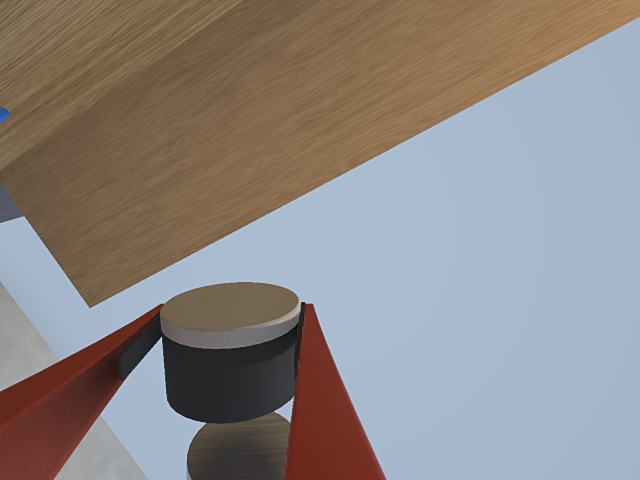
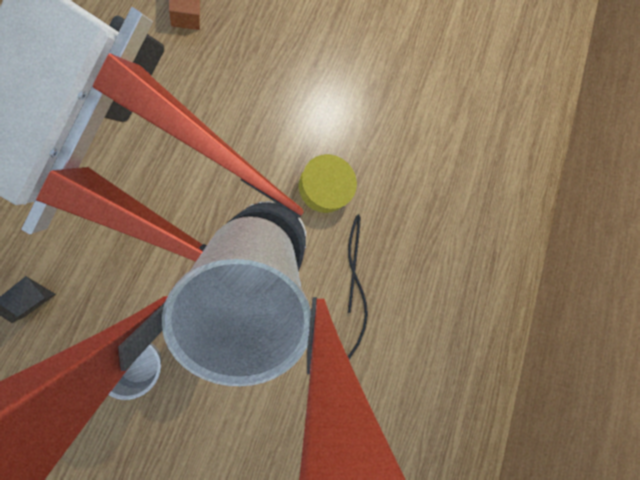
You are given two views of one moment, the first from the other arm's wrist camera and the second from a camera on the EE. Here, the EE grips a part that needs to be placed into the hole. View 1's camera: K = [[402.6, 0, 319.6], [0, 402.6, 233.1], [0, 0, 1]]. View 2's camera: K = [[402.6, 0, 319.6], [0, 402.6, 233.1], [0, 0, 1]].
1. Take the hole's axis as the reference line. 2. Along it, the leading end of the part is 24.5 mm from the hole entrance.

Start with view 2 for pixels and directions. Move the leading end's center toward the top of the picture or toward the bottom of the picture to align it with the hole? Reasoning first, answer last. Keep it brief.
Leading end at (251, 257), hole at (260, 251)
Gap along the axis ≈ 24.5 mm
Pushed straight in, it lands at (260, 245)
Its miss has a component of 6.1 px toward the top of the picture
Scale that way ≈ 1.87 px/mm
Offset = 6.1 / 1.87 = 3.3 mm
Answer: down

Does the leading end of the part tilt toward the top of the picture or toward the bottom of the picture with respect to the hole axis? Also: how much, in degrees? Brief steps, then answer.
Leading end at (251, 257)
50 mm back along its center line: (240, 317)
If it were straight, that would be at (223, 297)
The difference has a component of 20.7 px toward the bottom of the picture
At about 2.76 px/mm, that's 20.7 / 2.76 = 7.5 mm
Its back end leans asin(7.5 / 50) = 9° that way, so its leading end points toward the top of the picture
Answer: up, 9 degrees

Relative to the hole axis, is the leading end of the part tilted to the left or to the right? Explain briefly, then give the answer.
Leading end at (251, 257)
50 mm back along its center line: (240, 317)
If it were straight, that would be at (223, 297)
The difference has a component of 14.7 px to the right
At about 2.92 px/mm, that's 14.7 / 2.92 = 5.0 mm
Its back end leans asin(5.0 / 50) = 6° that way, so its leading end points to the left
Answer: left
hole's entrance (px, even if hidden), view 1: (236, 382)
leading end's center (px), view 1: (245, 449)
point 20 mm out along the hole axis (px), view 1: (238, 434)
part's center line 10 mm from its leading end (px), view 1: (245, 470)
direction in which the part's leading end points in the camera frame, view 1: [0.07, -0.94, -0.34]
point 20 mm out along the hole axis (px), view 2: (253, 261)
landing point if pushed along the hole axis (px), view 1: (242, 385)

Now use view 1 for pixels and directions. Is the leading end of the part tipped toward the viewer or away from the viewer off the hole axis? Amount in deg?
toward, 10 degrees

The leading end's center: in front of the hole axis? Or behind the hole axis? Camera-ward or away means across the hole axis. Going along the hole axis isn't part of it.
in front

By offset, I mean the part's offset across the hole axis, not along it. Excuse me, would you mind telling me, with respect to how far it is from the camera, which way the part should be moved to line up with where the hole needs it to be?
Farther from the camera
